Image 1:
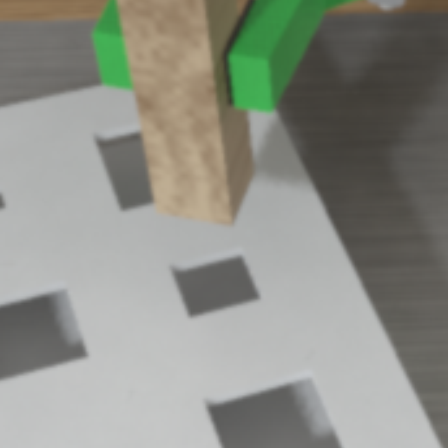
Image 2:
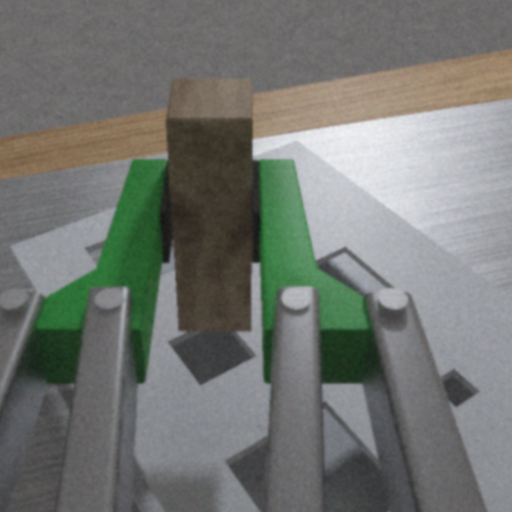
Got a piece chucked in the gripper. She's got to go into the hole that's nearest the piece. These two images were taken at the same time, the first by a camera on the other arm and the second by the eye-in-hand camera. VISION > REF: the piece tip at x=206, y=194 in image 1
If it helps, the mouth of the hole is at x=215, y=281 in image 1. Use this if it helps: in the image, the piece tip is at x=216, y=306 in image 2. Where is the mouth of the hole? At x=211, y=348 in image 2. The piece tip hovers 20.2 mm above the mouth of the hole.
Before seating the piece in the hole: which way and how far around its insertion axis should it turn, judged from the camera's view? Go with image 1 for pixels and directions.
counterclockwise 33°

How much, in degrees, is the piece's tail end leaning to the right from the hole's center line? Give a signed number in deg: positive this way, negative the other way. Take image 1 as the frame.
0

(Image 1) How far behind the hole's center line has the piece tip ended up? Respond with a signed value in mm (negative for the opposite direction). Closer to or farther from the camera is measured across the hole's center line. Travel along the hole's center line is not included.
5.9

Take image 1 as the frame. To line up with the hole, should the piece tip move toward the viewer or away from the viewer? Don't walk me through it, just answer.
toward

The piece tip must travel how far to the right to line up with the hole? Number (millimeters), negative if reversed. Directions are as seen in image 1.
-0.7
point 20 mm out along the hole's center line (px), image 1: x=206, y=215
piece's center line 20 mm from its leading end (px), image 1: x=195, y=119
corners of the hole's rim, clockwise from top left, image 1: x=168, y=265, x=241, y=246, x=263, y=298, x=189, y=318
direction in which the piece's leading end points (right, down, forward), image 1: [-0.03, 0.59, 0.81]
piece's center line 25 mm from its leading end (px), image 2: x=214, y=221
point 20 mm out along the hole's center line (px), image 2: x=209, y=290
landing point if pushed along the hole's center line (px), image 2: x=217, y=366
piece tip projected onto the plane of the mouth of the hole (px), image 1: x=216, y=262

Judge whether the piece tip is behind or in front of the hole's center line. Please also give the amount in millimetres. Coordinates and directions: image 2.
5.8 mm in front

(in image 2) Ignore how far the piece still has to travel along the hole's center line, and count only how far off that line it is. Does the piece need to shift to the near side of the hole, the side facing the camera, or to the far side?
far

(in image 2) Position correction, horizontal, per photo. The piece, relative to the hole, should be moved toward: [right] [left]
Left

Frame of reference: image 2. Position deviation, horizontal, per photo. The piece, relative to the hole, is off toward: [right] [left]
Right
